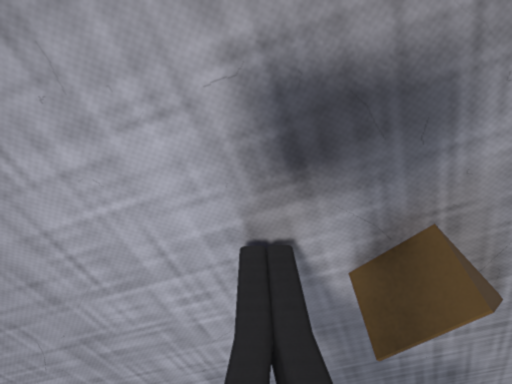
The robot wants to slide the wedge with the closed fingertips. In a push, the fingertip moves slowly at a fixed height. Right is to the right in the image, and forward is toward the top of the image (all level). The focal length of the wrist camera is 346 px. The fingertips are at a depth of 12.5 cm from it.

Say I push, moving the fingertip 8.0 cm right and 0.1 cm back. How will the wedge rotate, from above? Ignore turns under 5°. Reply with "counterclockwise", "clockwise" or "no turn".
clockwise

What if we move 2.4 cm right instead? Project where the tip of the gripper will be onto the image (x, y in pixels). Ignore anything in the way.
(330, 262)
